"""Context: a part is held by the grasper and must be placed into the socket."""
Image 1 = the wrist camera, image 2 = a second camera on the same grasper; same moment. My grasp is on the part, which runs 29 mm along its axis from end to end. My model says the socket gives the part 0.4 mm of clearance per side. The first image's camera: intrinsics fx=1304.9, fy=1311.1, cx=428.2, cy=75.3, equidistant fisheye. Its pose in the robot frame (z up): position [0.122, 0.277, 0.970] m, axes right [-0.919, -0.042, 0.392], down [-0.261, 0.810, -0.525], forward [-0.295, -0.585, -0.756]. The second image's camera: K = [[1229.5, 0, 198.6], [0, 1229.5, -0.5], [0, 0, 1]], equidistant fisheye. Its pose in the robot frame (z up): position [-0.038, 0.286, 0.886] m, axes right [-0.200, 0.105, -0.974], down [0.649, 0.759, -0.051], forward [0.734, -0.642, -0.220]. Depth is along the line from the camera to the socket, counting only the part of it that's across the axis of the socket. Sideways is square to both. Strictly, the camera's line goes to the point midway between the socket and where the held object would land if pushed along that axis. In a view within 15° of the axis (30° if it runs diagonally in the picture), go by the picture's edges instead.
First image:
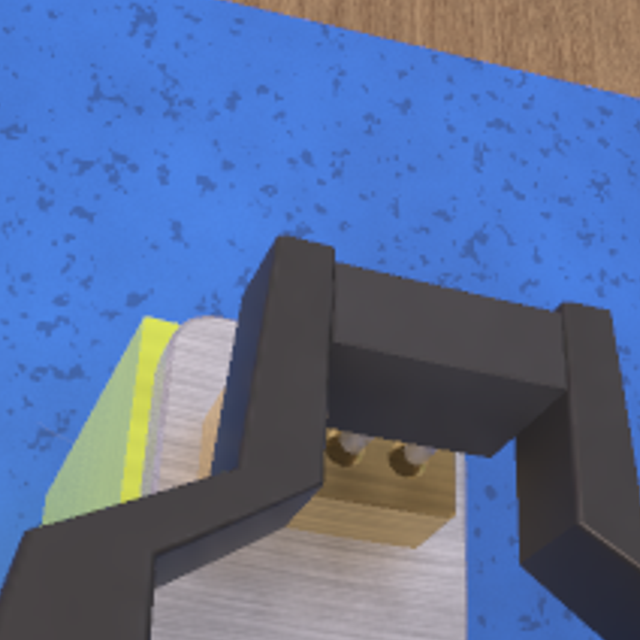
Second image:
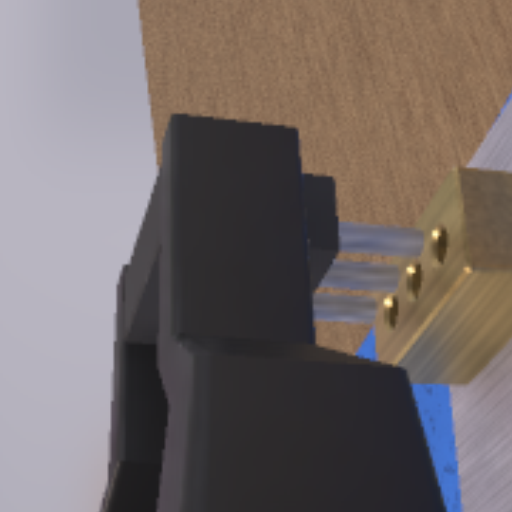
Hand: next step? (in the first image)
It's lined up and straight, so push it straight in.

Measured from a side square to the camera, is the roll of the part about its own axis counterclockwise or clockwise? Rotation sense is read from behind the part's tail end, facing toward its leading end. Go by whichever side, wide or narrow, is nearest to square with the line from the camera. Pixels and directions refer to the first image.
Counterclockwise
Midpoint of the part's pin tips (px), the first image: (352, 440)
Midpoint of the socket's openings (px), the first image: (343, 448)
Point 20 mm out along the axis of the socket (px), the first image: (409, 374)
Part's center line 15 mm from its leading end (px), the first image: (401, 385)
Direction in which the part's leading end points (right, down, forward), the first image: [-0.39, 0.61, 0.69]
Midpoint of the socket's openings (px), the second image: (414, 280)
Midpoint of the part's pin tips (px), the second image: (394, 278)
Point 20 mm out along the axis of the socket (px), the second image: (241, 265)
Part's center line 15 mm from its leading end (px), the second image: (265, 267)
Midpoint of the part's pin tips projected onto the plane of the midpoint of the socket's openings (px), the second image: (414, 280)
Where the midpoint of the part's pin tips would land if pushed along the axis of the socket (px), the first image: (345, 448)

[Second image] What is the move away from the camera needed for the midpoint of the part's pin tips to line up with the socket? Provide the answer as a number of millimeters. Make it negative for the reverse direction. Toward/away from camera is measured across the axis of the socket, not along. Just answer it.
0.2
